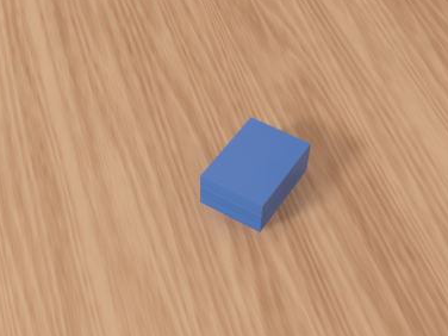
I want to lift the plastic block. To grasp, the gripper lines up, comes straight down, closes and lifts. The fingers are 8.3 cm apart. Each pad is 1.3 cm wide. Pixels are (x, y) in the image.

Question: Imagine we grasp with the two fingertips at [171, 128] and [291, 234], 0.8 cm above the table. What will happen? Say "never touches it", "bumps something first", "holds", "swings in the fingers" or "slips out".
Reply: holds
